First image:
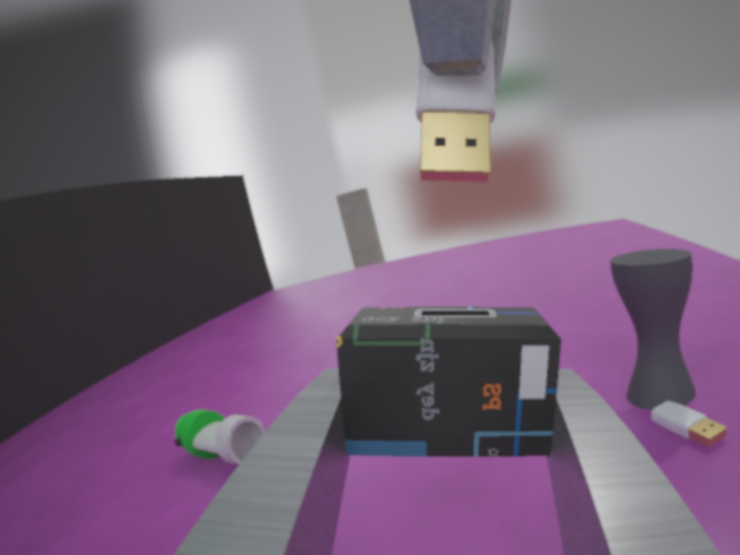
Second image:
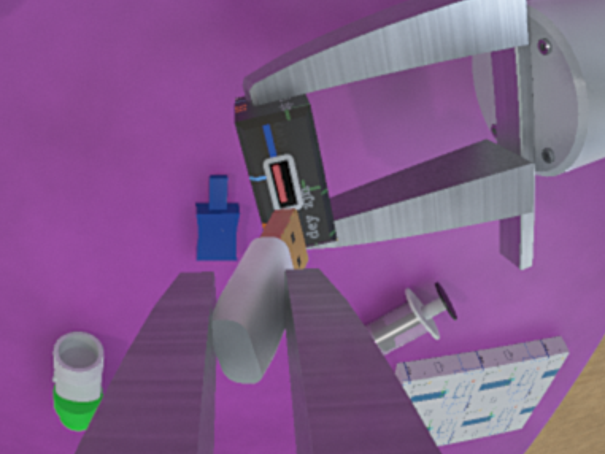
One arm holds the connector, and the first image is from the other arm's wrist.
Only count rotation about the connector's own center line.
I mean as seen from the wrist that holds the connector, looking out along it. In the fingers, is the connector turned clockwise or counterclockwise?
Counterclockwise
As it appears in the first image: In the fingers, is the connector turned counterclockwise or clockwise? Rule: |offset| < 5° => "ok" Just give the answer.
Clockwise
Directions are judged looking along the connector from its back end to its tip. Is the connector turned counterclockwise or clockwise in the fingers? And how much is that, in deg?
14° counterclockwise
